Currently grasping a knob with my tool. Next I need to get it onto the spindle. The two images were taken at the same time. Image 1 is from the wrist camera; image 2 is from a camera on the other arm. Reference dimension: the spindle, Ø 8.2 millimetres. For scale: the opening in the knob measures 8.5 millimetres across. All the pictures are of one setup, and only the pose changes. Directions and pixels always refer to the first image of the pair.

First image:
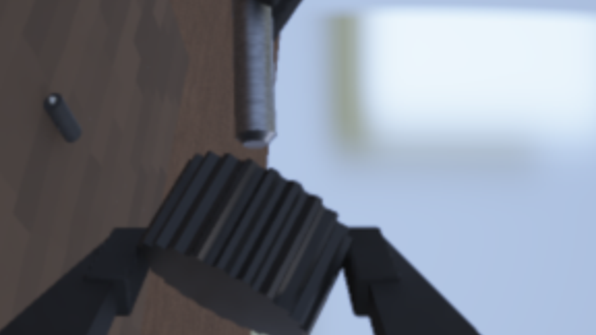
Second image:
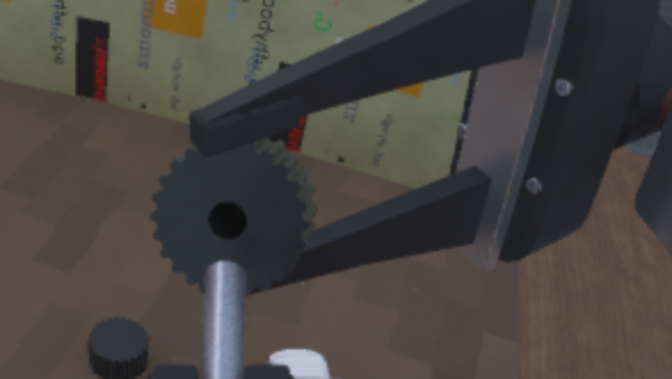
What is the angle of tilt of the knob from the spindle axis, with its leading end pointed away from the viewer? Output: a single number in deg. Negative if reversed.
+12
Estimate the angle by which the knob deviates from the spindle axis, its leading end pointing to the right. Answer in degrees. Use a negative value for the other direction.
+29
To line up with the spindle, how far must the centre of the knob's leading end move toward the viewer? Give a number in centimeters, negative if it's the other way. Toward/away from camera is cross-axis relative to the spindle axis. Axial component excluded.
0.0
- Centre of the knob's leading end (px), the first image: (267, 208)
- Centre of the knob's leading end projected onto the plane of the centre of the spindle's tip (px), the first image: (265, 143)
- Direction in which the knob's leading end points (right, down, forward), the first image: [0.44, -0.81, 0.38]

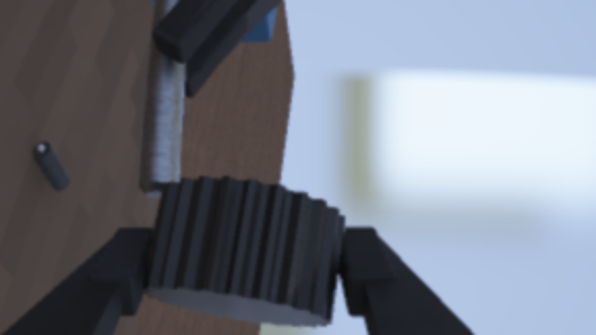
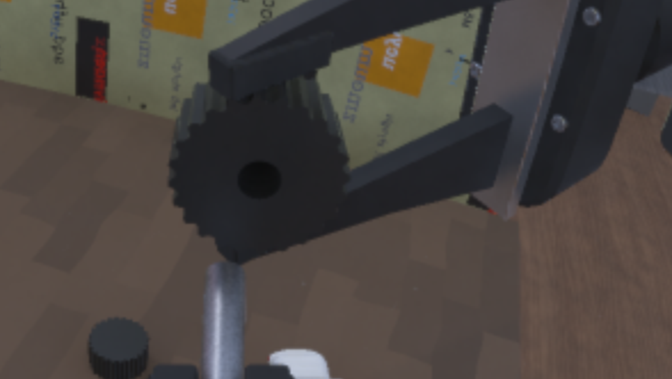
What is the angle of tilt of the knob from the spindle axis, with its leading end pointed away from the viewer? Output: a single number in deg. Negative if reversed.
-2
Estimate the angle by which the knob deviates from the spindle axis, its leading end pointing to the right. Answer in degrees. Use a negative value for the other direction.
+9
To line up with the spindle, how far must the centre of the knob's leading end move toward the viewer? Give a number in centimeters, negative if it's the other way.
-0.9
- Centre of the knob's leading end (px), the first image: (253, 209)
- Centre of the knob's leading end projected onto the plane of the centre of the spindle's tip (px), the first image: (253, 184)
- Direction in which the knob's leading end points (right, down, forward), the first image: [0.15, -0.94, 0.30]

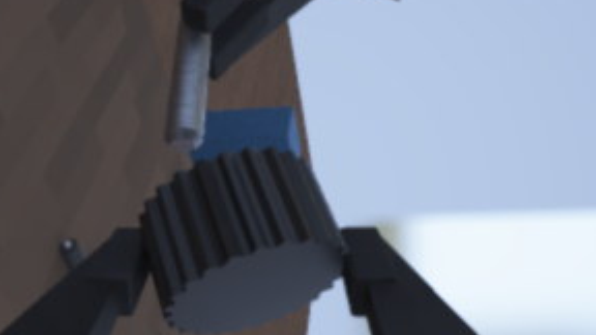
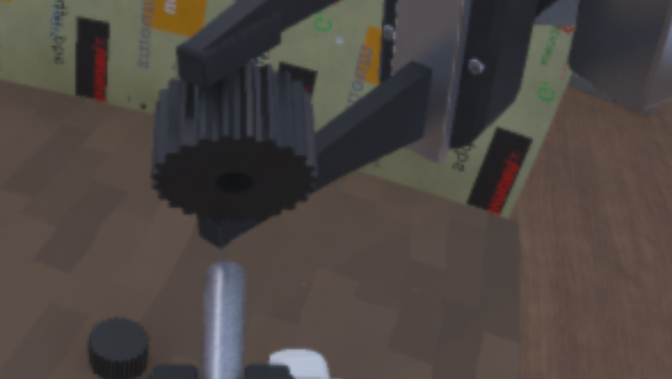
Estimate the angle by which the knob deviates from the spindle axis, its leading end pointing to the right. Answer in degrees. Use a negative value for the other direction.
-19
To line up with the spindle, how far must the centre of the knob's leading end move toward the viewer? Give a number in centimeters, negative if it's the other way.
-0.3
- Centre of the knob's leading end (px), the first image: (227, 204)
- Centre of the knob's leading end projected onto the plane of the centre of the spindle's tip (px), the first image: (230, 138)
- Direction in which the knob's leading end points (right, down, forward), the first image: [-0.33, -0.81, 0.49]

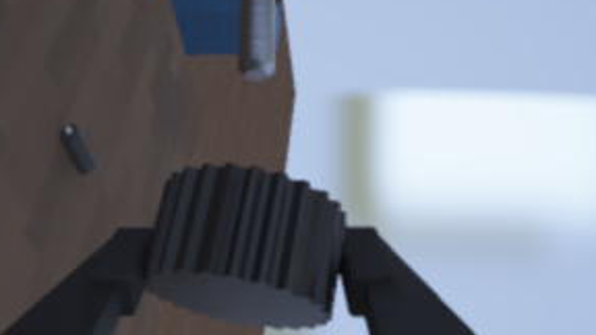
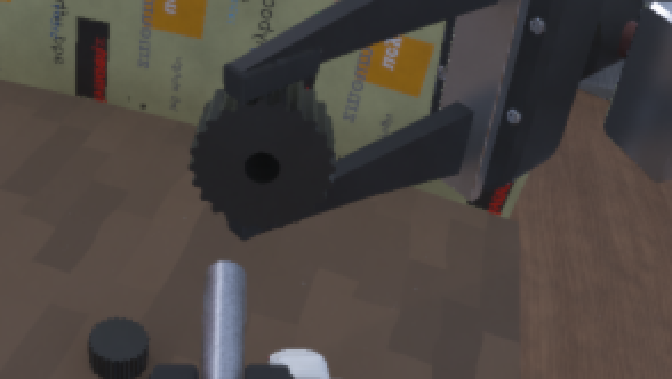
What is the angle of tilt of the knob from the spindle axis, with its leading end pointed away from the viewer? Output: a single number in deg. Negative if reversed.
+3
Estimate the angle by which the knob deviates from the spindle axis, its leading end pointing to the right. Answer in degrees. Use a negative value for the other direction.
+10
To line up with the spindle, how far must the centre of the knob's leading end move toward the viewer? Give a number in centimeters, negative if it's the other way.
-0.8
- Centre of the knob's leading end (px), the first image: (255, 206)
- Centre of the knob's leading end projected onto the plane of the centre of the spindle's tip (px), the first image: (256, 56)
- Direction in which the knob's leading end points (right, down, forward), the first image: [0.17, -0.90, 0.40]
